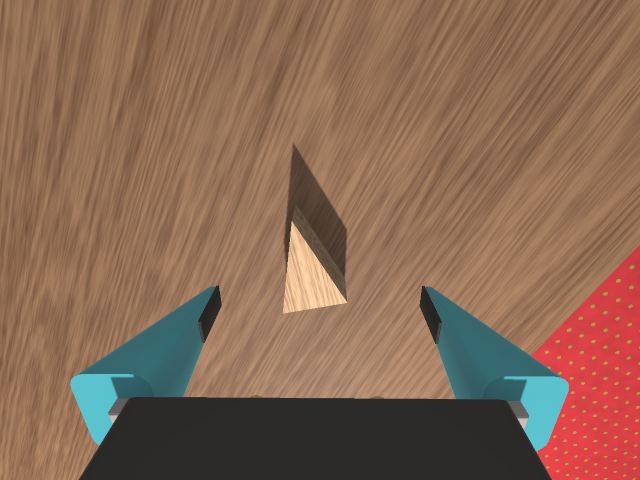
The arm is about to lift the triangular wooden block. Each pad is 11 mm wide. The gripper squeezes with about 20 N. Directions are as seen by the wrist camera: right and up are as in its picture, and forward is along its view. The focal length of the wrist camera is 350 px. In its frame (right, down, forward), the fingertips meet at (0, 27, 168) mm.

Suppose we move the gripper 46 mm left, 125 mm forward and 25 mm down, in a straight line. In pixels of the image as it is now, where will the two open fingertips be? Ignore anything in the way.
(208, 301) and (322, 301)

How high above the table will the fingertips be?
5 mm

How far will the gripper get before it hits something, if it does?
About 97 mm

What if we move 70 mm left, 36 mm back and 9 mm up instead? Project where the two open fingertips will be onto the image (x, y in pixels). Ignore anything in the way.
(9, 286) and (262, 287)
